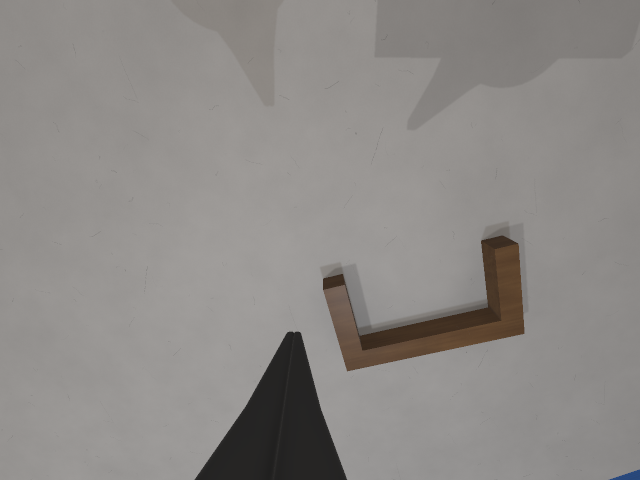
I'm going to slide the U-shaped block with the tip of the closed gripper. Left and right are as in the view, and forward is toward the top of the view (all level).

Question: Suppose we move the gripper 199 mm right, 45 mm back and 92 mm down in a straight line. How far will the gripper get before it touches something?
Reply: All the way
